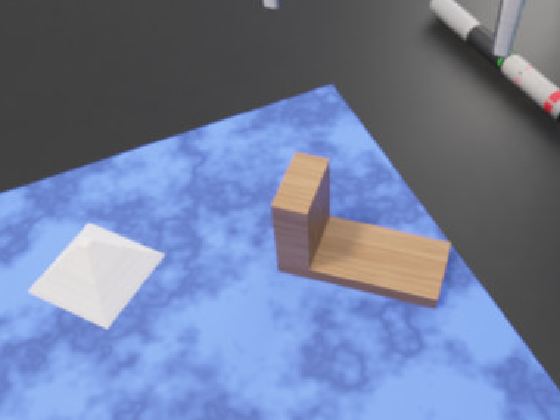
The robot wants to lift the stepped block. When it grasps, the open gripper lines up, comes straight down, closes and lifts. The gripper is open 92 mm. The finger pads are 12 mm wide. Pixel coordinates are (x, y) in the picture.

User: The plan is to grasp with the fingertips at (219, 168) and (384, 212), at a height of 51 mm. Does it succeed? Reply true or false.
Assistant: true
